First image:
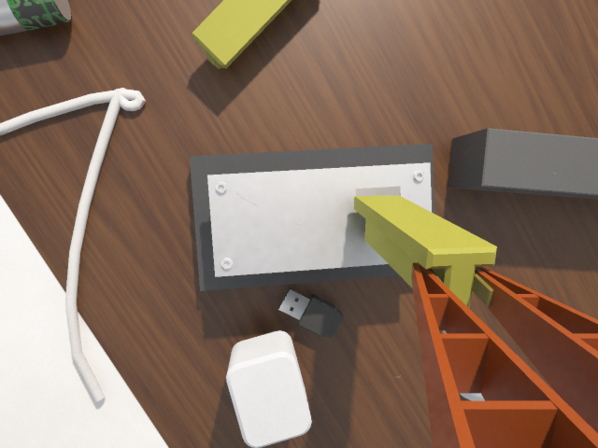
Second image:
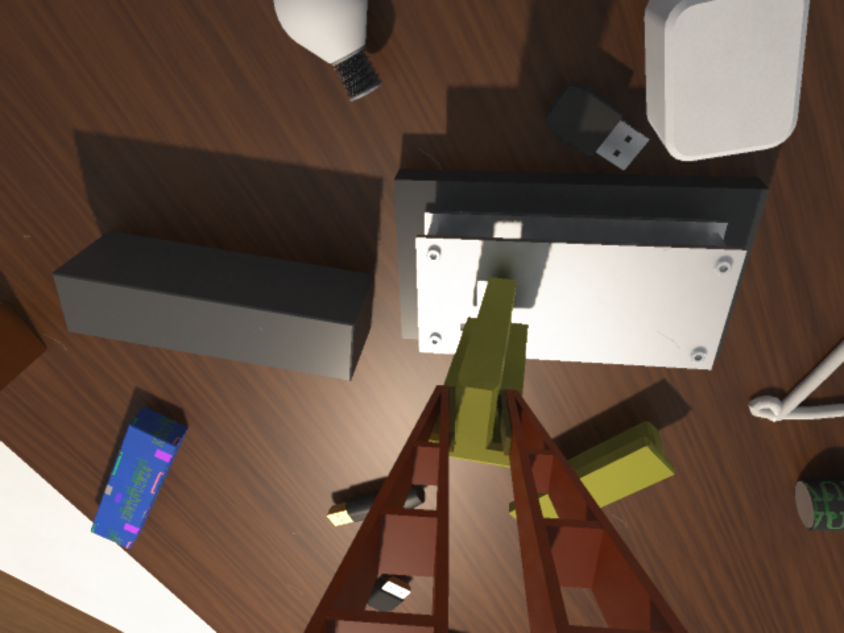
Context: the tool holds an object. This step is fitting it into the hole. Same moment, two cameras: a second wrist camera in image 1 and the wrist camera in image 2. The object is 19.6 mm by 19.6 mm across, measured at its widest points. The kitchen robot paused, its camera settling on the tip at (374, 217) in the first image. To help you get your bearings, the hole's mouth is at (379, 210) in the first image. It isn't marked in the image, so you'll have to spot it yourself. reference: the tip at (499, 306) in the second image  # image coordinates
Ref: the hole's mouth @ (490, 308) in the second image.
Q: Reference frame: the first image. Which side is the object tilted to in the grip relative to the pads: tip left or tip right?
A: Left
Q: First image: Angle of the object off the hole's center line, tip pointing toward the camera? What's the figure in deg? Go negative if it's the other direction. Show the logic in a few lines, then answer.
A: Tip at (374, 217)
50 mm back along its center line: (425, 256)
If it were straight, that would be at (416, 226)
The difference has a component of 15.5 px away from the camera
At about 3.08 px/mm, that's 15.5 / 3.08 = 5.0 mm
Its tail end leans asin(5.0 / 50) = 6° that way, so its tip points toward the camera
Final answer: 6
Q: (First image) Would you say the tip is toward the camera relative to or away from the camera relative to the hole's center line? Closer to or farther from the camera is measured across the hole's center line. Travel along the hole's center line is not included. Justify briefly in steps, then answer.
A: The first image: tip at (374, 217), hole at (379, 210)
The second image: tip at (499, 306), hole at (490, 308)
Let g be the gap along the axis, d the offset away from the first image's camera, and s the offset downward in the first image
s ≈ 3.5 mm
In the first image it looks -1.4 mm out along the axis: 0.27 g + 0.96 d - 0.03 s = -1.4
In the second image it looks -0.7 mm out along the axis: 0.53 g - 0.17 d - 0.83 s = -0.7
Solving: g = 3.4 mm, d = -2.3 mm
Final answer: Toward
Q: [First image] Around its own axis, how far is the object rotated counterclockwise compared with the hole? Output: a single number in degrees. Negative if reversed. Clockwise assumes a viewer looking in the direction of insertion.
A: -3
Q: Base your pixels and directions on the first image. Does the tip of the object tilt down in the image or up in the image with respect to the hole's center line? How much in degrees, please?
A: Up, 10 deg
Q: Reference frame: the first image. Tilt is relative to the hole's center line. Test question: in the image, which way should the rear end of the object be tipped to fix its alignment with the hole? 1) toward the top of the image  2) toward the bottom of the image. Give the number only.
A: 1
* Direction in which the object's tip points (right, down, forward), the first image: [-0.15, -0.26, 0.95]
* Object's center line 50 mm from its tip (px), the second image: (483, 377)
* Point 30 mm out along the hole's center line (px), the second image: (485, 363)
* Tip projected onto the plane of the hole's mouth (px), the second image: (499, 301)
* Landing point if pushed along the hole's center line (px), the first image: (372, 217)
